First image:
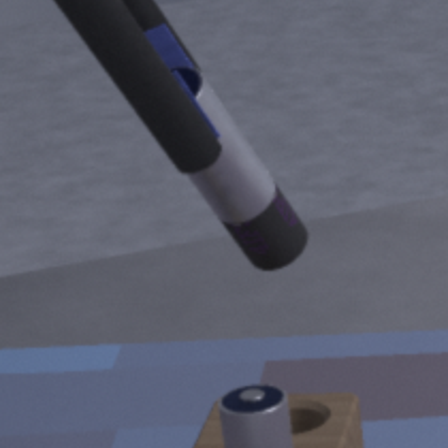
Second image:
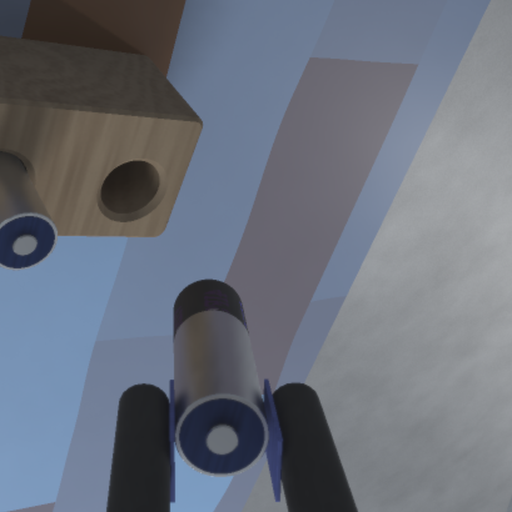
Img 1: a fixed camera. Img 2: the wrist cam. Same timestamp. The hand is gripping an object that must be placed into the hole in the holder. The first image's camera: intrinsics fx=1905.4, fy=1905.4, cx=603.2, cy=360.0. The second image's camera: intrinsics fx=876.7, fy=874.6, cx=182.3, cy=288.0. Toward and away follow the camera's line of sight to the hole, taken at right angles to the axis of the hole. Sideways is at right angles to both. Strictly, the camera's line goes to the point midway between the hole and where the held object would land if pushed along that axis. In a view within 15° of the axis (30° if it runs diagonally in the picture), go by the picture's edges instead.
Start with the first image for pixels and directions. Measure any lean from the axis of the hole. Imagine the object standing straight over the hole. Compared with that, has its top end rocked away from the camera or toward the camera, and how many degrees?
Toward the camera, 26 degrees.
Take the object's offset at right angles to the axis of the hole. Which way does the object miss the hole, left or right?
right
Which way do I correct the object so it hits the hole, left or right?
left
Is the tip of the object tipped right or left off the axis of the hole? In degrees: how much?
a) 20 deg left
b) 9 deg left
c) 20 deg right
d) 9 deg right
c
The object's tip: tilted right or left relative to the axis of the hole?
Right
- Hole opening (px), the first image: [291, 417]
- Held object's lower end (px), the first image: [278, 245]
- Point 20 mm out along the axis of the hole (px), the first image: [284, 355]
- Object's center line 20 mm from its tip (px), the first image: [247, 201]
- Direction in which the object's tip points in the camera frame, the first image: [0.29, 0.56, 0.78]
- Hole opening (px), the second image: [132, 191]
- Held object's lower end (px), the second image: [208, 311]
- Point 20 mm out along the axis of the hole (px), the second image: [158, 229]
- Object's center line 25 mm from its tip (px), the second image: [212, 351]
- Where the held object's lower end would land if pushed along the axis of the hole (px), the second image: [132, 196]
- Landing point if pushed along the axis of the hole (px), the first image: [299, 416]
